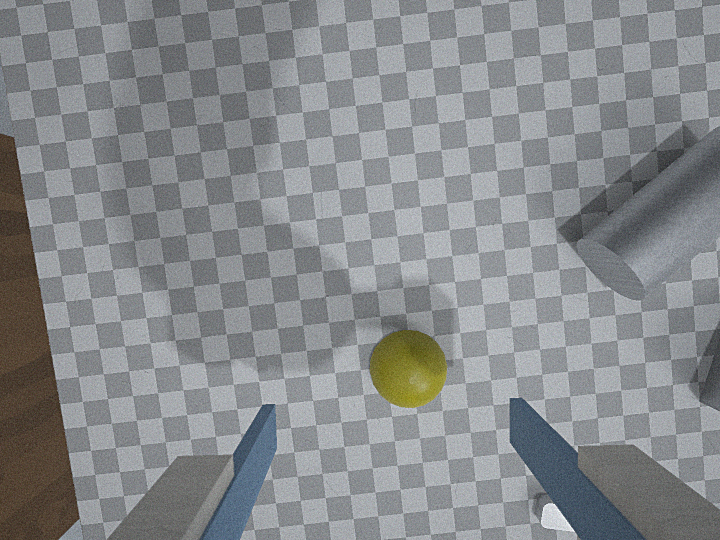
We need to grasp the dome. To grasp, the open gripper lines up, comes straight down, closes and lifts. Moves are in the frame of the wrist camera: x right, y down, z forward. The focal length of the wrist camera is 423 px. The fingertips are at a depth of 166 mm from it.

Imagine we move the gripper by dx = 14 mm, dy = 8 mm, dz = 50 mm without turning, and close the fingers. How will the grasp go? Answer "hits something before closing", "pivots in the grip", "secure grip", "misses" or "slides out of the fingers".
slides out of the fingers

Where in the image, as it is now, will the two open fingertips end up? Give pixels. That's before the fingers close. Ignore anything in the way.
(323, 404) and (501, 400)
